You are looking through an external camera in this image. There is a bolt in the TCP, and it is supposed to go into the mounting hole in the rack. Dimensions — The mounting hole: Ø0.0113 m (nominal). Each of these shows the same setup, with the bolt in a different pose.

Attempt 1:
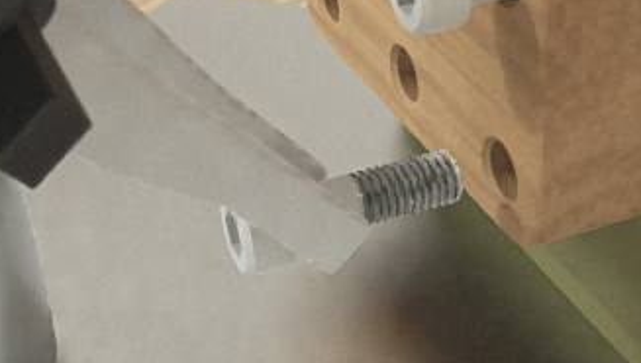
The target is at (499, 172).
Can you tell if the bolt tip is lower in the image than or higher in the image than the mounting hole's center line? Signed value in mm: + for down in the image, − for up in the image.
-2.0

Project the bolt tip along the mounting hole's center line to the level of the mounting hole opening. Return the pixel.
(497, 161)

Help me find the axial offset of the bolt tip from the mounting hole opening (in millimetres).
9.5 mm

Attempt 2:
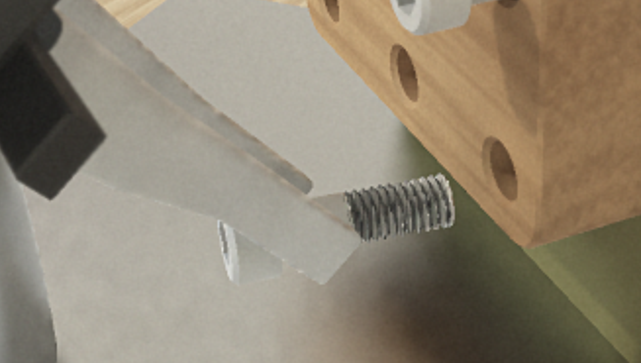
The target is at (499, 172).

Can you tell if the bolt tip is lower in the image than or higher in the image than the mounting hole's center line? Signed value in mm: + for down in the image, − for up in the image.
+2.1

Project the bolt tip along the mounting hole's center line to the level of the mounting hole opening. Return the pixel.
(494, 186)

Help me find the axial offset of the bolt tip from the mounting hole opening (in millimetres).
9.8 mm

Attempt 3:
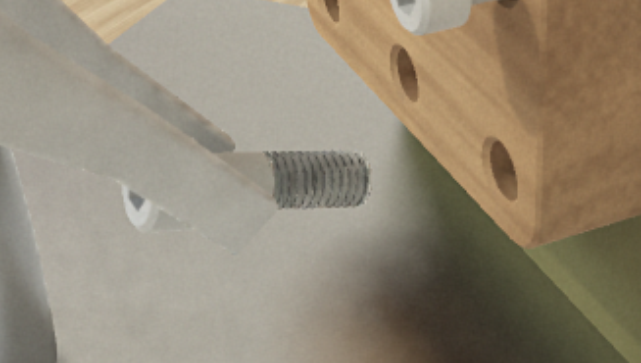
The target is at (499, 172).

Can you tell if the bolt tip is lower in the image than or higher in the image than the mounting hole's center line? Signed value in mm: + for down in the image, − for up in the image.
-5.6

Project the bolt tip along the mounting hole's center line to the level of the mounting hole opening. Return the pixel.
(491, 142)

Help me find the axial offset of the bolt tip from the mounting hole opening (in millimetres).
26.2 mm

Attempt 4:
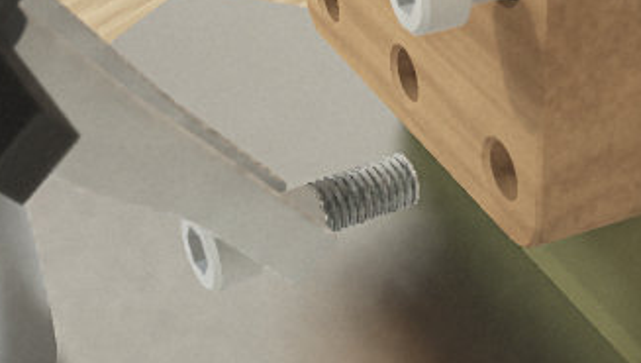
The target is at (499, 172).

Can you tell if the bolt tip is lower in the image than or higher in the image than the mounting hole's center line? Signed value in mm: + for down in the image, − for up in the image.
-3.5

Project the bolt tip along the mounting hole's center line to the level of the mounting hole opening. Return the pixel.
(485, 156)

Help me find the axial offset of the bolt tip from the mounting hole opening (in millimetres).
16.1 mm

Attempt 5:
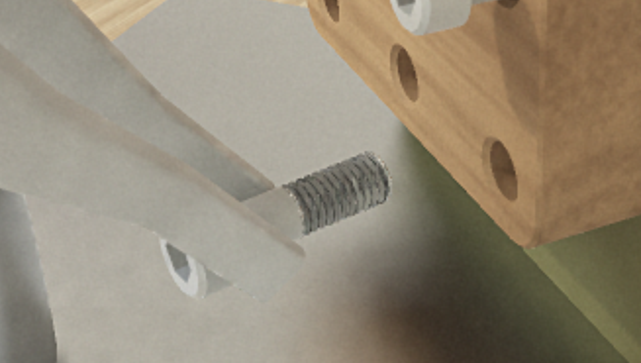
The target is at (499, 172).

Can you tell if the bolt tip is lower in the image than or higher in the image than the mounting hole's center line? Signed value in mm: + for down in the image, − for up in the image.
-5.3

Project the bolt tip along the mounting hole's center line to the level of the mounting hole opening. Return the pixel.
(474, 149)

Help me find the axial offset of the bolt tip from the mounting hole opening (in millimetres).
19.8 mm

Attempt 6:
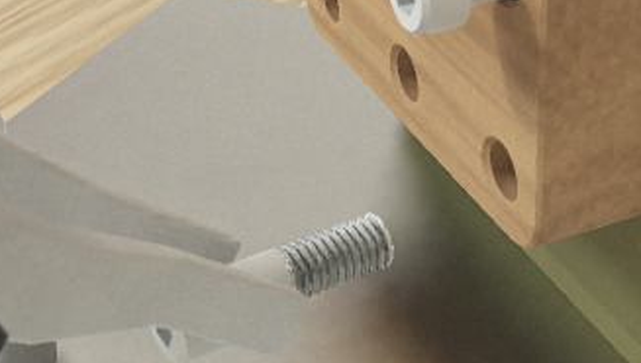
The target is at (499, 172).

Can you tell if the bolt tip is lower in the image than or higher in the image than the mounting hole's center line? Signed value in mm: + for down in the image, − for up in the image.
+5.4

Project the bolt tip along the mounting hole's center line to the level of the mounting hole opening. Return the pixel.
(514, 199)

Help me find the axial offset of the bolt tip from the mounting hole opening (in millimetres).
26.5 mm

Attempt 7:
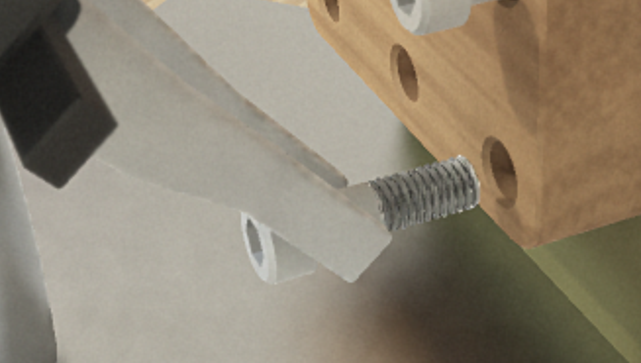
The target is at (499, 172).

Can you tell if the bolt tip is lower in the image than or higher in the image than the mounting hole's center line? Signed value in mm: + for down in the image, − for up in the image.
0.0

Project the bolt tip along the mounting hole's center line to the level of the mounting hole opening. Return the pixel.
(499, 172)

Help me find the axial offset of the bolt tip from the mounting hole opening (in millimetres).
6.3 mm

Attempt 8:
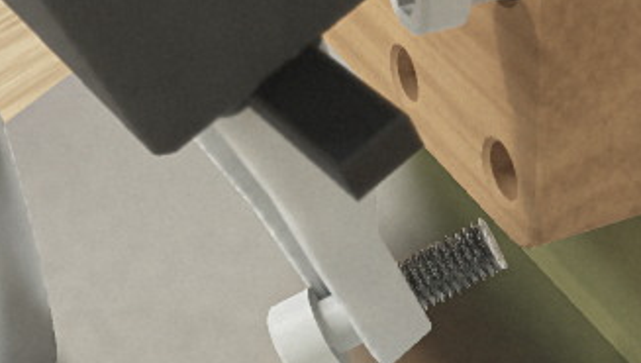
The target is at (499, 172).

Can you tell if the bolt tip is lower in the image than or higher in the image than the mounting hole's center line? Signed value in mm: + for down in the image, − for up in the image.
+11.6

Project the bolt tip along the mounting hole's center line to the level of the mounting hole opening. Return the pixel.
(540, 228)

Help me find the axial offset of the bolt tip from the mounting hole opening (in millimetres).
9.0 mm
